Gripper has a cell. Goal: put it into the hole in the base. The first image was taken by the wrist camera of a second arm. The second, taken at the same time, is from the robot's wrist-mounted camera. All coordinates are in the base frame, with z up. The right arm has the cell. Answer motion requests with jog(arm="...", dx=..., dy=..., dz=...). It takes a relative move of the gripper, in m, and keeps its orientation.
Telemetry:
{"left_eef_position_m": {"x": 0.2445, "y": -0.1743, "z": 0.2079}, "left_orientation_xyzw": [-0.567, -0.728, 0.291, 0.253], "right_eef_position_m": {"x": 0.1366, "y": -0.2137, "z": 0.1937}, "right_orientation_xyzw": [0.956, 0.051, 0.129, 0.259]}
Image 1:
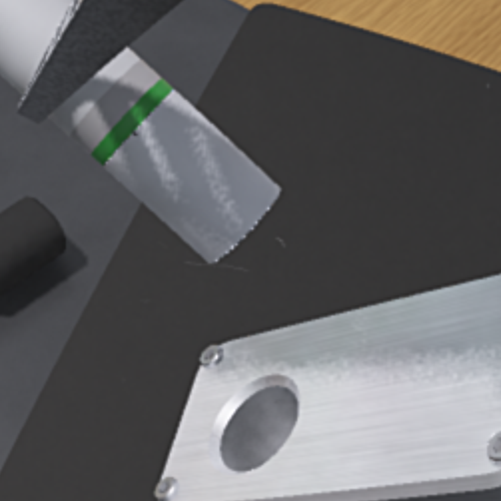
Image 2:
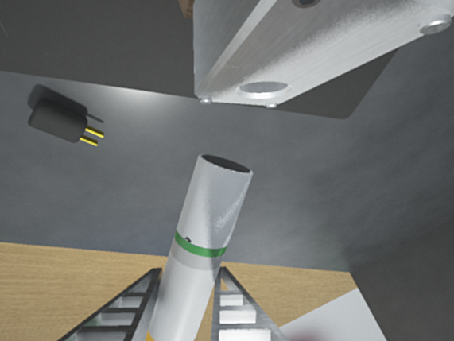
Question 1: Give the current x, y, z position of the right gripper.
{"x": 0.1366, "y": -0.2137, "z": 0.1937}
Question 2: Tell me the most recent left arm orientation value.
[-0.567, -0.728, 0.291, 0.253]
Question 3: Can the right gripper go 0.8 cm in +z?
jog(arm="right", dx=0.0000, dy=0.0000, dz=0.0080)
